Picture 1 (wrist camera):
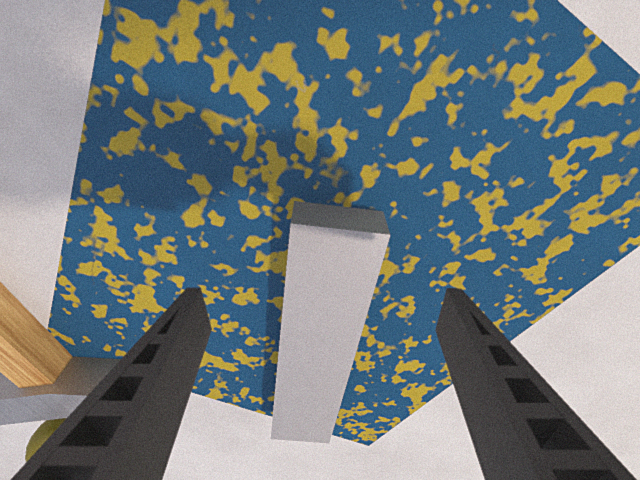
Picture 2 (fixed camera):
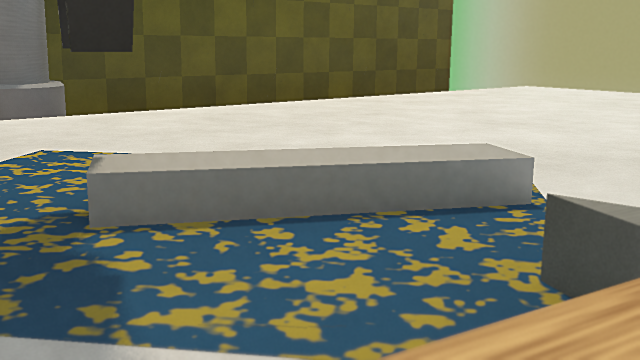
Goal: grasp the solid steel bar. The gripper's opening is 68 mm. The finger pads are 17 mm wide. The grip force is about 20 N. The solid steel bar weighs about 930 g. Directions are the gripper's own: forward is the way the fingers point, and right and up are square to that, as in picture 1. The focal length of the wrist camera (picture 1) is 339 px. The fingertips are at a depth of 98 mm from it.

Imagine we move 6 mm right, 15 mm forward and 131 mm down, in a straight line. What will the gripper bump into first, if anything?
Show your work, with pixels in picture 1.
Path of the gripper's tip: [323, 309] to [334, 461]
Height above the table: 59 mm to 43 mm
Nothing is in the way.
Answer: Nothing
